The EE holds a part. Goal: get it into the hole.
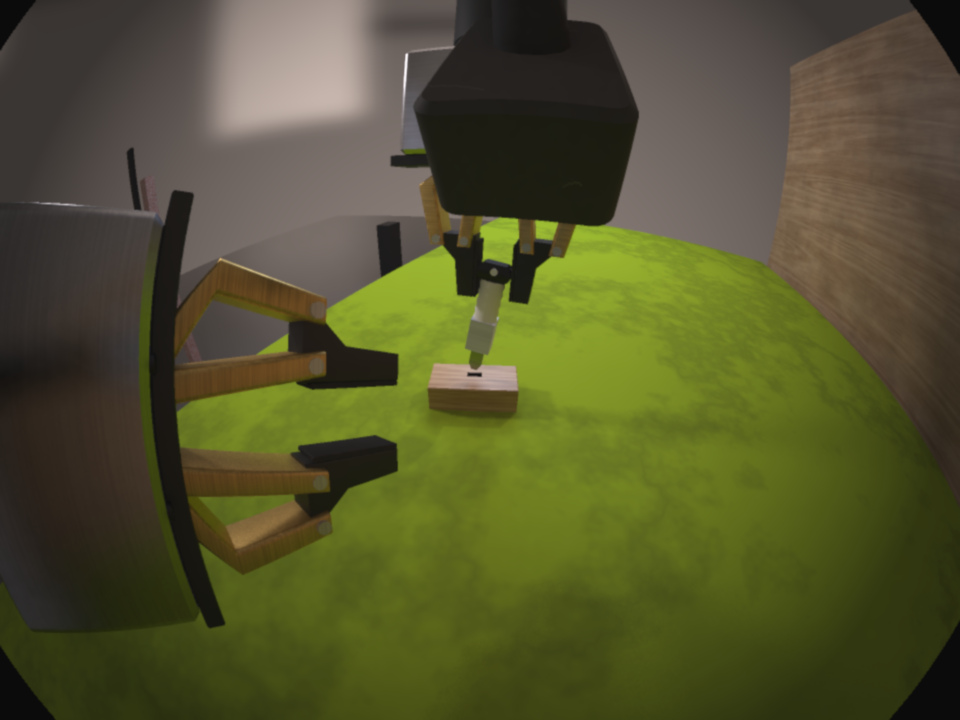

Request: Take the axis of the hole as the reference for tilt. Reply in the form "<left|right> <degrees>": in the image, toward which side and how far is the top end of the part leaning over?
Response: right 10
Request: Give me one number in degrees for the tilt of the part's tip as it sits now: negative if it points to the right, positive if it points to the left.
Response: +10°
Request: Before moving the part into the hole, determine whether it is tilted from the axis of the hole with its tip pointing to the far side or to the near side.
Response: Near side
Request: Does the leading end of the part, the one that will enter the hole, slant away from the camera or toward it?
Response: toward
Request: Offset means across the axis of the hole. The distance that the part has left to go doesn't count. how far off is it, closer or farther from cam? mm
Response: closer, 3.1 mm
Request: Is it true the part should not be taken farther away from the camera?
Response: No
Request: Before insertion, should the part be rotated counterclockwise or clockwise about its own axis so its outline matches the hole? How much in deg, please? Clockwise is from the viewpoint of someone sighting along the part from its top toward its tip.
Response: Can't tell exactly from this view: somewhere between 9 deg clockwise and 24 deg counterclockwise. A closer look or another angle would help.
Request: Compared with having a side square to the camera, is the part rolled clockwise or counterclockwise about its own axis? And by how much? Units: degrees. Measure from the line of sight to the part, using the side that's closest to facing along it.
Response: Unclear from this view: probably between 24 deg clockwise and 10 deg counterclockwise. A closer look or another angle would help.
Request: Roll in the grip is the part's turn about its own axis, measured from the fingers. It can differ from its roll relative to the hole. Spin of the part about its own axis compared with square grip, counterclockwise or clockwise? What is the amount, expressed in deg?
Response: Unclear from this view: probably between 11 deg clockwise and 22 deg counterclockwise. A closer look or another angle would help.
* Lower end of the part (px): (473,369)
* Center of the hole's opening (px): (474,374)
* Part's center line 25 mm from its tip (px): (481,332)
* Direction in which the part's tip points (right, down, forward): [-0.18, 0.86, 0.48]
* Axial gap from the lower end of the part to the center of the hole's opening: 6.3 mm
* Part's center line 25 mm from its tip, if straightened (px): (474,332)
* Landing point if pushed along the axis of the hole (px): (473,377)
